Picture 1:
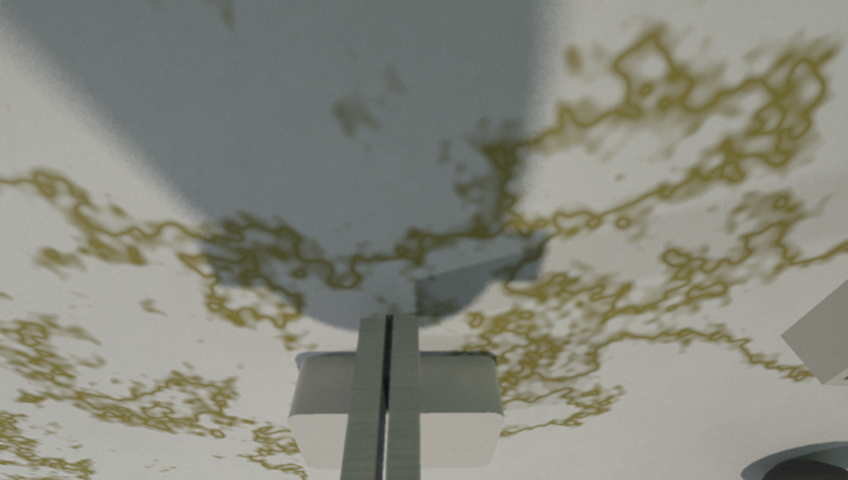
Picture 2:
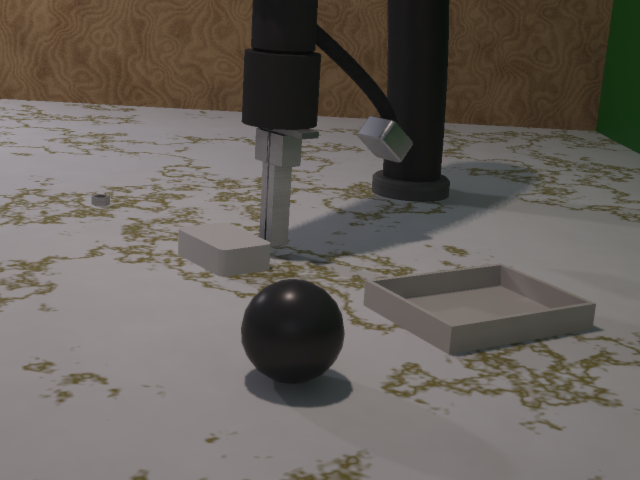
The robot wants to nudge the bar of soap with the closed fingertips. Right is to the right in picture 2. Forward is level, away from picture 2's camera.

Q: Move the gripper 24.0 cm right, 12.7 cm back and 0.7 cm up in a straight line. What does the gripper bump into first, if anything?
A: The tray
